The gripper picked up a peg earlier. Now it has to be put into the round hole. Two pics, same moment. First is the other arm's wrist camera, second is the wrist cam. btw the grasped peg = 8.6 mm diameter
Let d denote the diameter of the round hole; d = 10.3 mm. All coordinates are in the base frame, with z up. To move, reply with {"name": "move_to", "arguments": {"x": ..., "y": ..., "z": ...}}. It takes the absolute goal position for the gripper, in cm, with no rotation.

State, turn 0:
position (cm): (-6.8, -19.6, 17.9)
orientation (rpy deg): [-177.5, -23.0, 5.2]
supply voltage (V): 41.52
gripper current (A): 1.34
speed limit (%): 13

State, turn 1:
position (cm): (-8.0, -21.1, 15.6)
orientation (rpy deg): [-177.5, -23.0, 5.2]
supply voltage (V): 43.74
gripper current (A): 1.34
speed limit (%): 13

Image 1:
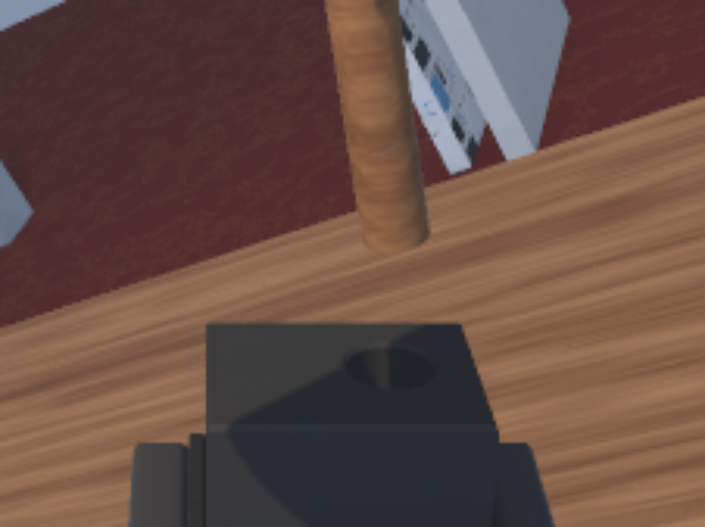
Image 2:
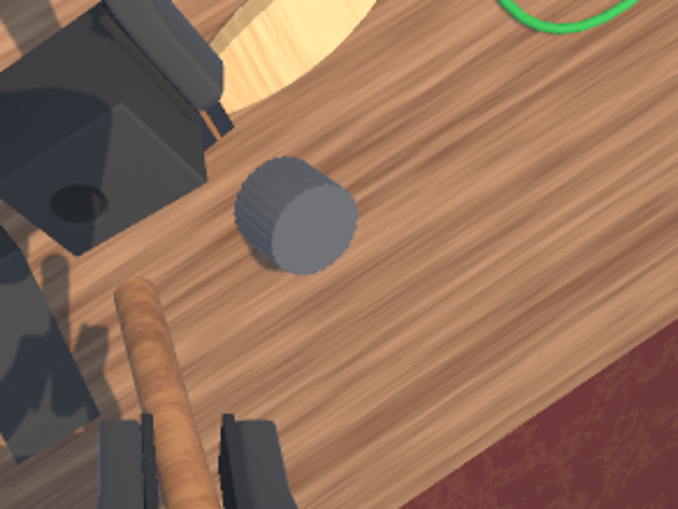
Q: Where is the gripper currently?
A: (-8.0, -21.1, 15.6)
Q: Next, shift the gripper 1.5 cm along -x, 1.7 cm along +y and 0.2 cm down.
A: {"name": "move_to", "arguments": {"x": -9.5, "y": -19.4, "z": 15.4}}
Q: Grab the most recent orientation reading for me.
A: [-177.5, -23.0, 5.2]
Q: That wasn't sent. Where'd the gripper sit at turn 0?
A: (-6.8, -19.6, 17.9)
